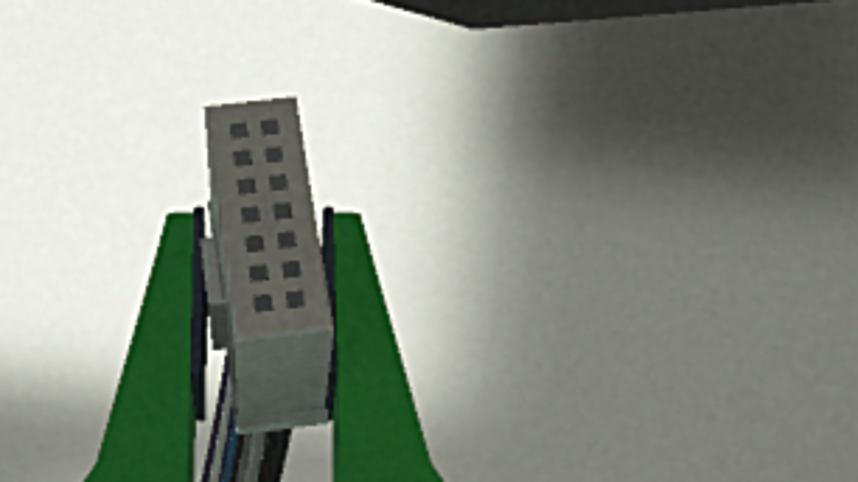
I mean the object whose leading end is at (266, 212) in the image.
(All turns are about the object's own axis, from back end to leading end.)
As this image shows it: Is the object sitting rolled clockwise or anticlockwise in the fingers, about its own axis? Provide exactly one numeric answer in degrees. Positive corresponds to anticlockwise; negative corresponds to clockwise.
+7
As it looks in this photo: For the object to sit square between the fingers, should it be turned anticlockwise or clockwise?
clockwise
